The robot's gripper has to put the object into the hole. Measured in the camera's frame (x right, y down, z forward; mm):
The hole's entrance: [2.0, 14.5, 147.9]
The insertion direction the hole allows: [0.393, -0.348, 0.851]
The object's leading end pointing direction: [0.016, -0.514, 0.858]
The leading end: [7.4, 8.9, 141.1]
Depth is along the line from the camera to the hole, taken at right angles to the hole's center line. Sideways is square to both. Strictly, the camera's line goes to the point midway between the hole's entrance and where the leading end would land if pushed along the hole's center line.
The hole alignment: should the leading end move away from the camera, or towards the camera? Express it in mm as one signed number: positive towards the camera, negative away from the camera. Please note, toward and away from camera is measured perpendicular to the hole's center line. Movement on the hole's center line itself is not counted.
-10
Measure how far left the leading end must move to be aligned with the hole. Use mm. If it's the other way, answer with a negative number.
1
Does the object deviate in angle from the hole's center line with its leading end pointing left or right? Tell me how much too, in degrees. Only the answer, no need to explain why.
23° left
